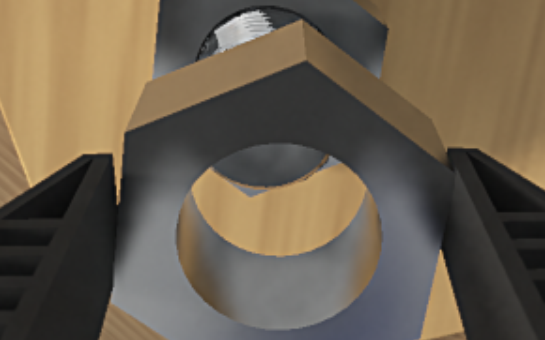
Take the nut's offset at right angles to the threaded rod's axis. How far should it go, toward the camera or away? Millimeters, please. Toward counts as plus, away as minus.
+4.8 mm
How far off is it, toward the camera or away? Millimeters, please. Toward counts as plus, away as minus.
-4.8 mm
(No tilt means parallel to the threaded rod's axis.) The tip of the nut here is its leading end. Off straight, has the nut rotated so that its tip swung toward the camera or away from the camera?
Toward the camera
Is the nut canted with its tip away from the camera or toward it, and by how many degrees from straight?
Tip toward the camera, 2°
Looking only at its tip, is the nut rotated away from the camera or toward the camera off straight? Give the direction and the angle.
Toward the camera, 2°
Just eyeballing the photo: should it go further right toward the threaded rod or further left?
It should go further left.
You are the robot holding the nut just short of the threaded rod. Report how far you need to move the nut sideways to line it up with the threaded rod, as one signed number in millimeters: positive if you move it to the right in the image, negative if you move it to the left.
-2.3 mm
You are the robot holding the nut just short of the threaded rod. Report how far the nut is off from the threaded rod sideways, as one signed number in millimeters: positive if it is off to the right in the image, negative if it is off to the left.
+2.3 mm
